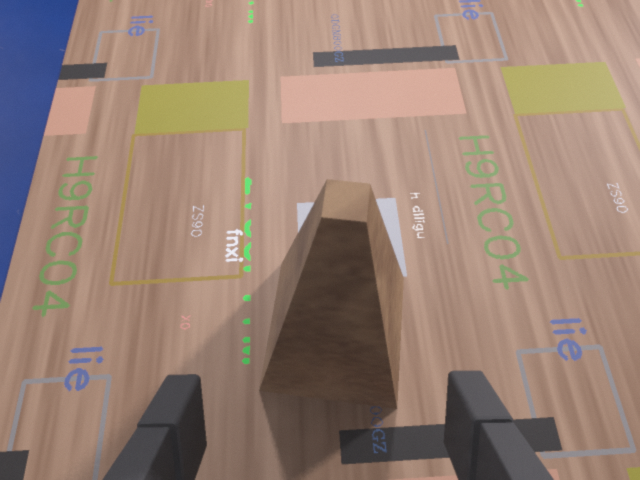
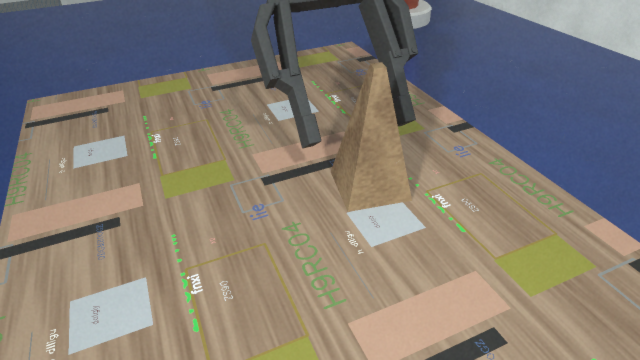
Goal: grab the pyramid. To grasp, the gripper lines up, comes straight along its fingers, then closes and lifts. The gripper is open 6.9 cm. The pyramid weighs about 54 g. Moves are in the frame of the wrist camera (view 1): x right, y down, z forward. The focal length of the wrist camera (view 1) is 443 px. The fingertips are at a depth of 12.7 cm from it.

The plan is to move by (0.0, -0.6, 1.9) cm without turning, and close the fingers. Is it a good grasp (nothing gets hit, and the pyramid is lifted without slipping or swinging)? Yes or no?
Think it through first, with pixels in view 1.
Open fingertips: (220, 370) and (429, 368)
Their height above the table: 1.3 cm
Way in: clear.
The fingers overlap it by 1.8 cm from their tips.
Width at the pads: 4.3 cm
Once gripped, the pads press on it about 20° from head-on.
Weight: about 54 g
Center of mass: (337, 309)
The pads can hold that.
Answer: Yes

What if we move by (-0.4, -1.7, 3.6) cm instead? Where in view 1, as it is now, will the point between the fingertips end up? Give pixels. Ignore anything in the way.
(312, 326)

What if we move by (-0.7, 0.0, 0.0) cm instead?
(301, 409)

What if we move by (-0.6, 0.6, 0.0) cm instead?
(305, 430)

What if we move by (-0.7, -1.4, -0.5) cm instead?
(300, 365)
